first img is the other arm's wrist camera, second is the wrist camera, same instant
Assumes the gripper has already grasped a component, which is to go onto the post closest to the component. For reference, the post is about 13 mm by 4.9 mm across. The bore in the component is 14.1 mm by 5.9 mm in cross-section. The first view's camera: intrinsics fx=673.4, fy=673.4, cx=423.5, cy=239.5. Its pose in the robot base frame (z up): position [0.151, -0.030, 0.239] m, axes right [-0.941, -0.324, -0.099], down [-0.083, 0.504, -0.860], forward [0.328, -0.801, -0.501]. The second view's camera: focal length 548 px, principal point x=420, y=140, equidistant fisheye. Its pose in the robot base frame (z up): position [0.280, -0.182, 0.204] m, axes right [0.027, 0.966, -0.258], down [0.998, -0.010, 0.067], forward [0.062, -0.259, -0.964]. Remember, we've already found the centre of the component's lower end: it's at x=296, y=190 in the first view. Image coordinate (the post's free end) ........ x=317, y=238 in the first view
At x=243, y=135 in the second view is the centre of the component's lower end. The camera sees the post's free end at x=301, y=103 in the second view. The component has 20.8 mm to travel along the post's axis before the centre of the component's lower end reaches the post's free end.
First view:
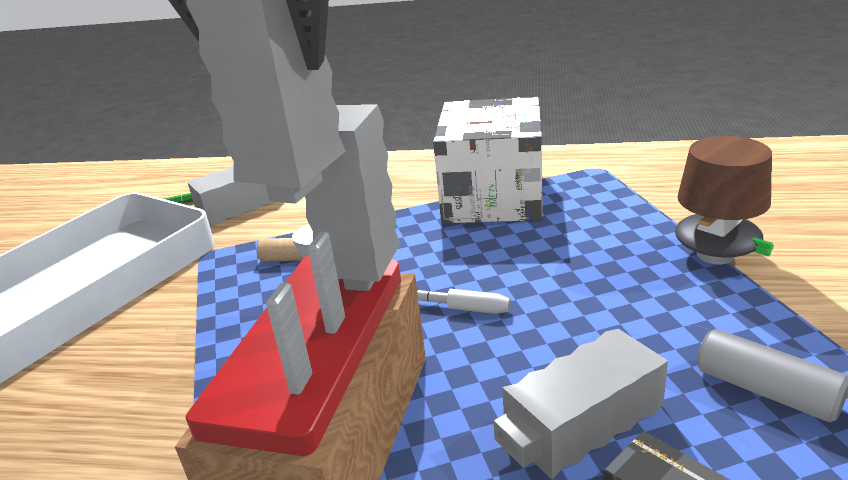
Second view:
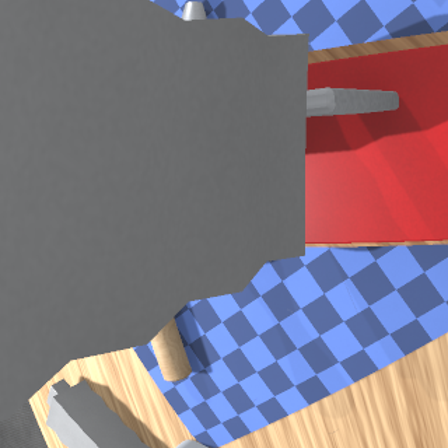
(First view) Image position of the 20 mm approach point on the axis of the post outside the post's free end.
x=308, y=193
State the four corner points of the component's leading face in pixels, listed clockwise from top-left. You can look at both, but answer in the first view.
x=268, y=201, x=297, y=178, x=323, y=180, x=296, y=204
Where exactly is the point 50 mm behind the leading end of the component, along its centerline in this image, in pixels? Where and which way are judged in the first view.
x=268, y=61
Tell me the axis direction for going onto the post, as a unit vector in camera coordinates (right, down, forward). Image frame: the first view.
[0.10, 0.86, 0.50]
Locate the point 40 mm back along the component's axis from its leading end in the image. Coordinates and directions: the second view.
x=35, y=159
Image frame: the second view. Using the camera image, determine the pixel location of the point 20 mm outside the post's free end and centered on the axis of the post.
x=244, y=104
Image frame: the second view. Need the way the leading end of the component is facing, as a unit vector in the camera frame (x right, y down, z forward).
[0.26, -0.07, 0.96]
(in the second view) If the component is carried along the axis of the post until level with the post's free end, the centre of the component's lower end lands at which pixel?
x=302, y=128
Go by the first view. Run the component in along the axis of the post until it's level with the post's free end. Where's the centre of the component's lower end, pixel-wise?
x=306, y=237
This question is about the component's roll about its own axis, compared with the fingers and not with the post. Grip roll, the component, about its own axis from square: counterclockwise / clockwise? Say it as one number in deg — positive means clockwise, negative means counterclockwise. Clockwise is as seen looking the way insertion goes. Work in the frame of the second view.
+8
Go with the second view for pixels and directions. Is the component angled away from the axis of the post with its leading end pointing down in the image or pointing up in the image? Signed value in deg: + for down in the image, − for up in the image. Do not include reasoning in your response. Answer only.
0
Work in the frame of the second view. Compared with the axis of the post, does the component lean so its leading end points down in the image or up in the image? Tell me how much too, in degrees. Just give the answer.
0 deg
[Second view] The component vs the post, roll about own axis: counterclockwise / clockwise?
Clockwise
